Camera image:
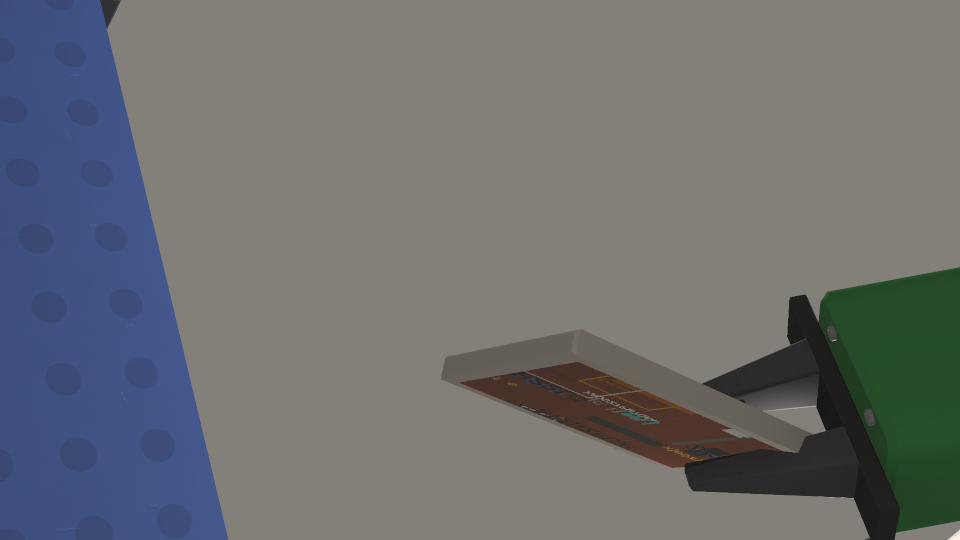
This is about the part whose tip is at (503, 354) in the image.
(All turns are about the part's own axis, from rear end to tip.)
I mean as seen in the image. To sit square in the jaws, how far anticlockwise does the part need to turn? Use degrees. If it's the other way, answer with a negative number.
31

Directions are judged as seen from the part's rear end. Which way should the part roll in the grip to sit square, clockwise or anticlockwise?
clockwise

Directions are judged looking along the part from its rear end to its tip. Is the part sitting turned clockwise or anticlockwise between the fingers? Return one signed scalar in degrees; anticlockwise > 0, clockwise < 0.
31

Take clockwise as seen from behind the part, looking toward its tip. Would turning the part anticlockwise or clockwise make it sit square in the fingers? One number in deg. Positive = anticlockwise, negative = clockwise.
-31
